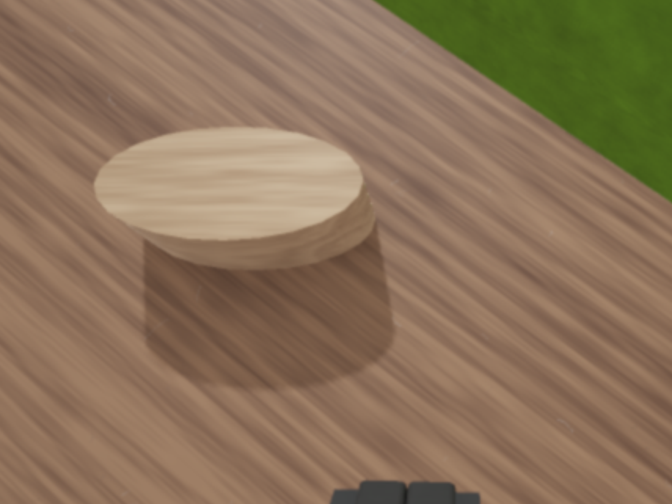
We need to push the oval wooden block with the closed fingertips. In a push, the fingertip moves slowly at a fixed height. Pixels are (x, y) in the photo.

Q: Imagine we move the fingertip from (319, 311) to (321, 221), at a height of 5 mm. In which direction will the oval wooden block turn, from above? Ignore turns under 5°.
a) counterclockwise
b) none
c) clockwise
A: a
